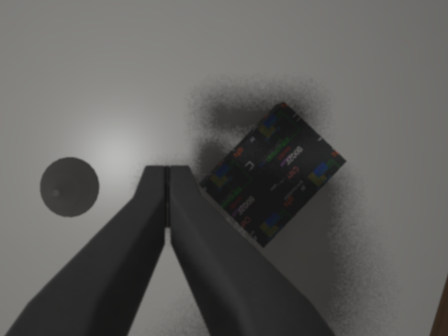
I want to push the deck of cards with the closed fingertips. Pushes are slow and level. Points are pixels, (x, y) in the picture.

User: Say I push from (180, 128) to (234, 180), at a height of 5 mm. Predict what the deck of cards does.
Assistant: It slides, and turns counterclockwise by about 25° (seen from above).
